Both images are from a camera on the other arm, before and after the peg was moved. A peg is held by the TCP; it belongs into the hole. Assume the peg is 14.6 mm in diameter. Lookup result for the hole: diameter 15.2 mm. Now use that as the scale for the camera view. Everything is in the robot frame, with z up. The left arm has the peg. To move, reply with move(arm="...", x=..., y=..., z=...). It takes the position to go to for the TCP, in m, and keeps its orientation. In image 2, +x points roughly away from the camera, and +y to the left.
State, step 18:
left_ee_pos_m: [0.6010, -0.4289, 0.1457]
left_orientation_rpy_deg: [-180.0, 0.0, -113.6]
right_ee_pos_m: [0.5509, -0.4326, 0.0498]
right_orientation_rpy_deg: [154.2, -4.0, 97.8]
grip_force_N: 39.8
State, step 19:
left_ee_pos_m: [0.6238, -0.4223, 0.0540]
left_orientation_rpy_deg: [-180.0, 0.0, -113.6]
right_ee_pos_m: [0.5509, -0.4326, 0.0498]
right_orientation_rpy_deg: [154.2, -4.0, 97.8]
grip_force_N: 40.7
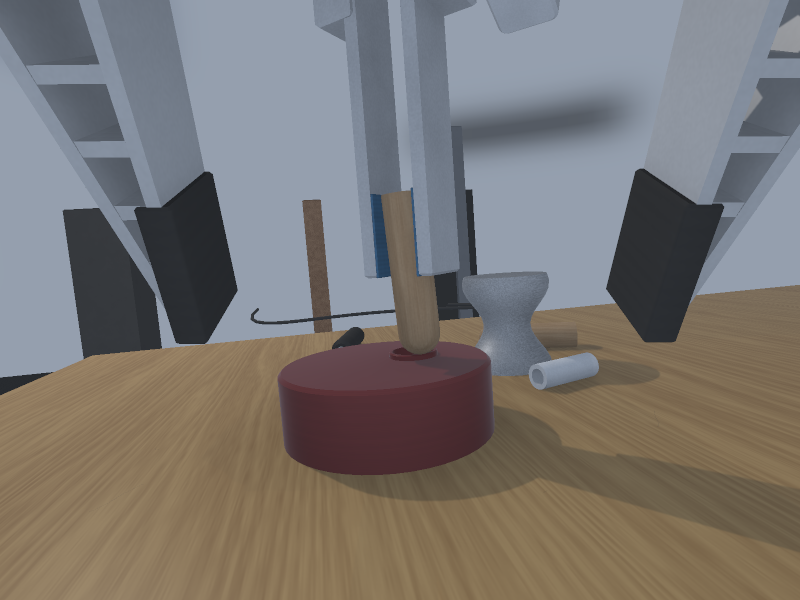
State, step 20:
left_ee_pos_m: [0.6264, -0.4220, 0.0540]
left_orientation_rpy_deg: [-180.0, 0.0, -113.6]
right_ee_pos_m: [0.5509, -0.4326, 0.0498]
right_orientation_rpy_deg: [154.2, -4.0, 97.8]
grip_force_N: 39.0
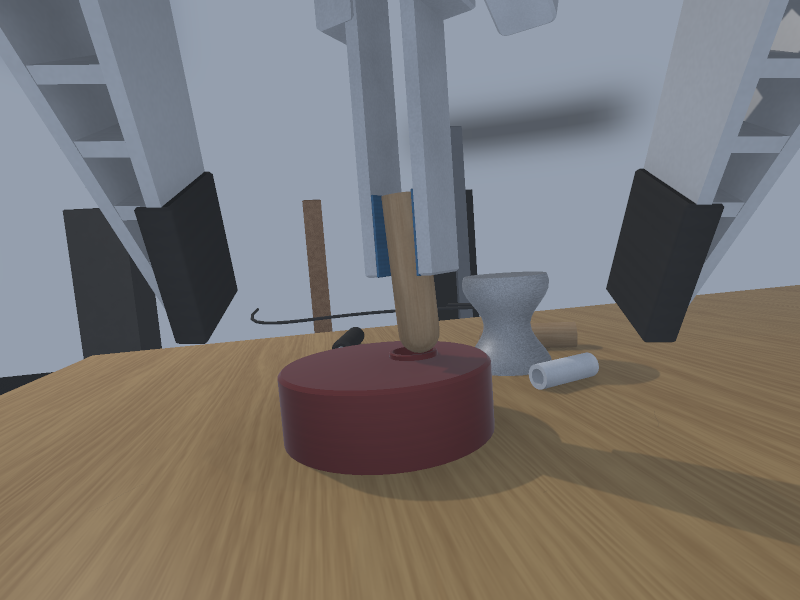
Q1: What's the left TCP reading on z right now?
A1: 0.0540 m

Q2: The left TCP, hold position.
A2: move(arm="left", x=0.6264, y=-0.4220, z=0.0540)
